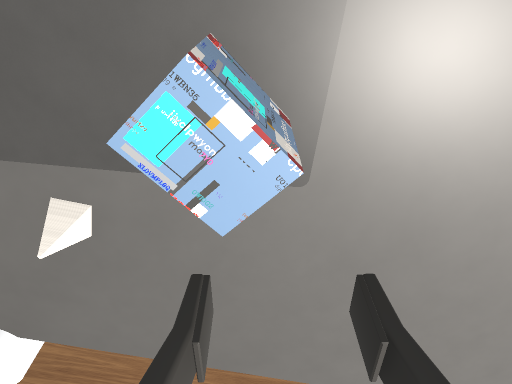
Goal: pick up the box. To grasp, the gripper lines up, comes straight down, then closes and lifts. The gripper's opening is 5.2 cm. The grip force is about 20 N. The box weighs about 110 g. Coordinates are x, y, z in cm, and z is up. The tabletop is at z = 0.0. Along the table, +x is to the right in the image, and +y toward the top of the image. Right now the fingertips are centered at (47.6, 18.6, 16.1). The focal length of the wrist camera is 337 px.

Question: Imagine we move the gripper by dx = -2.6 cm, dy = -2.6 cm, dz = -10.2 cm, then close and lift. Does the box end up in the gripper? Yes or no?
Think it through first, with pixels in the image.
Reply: Open fingertips: (192, 203) and (269, 203)
Their height above the table: 5.9 cm
Way in: clear.
The fingers overlap it by 3.1 cm from their tips.
They meet a corner or a slope.
That's too steep for friction to hold.
Answer: No

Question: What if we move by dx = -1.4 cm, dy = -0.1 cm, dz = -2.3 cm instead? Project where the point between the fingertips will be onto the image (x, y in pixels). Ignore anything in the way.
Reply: (245, 254)

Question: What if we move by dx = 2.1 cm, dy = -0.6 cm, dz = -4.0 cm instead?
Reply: (319, 237)

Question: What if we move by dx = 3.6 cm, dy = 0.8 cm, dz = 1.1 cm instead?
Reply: (393, 300)
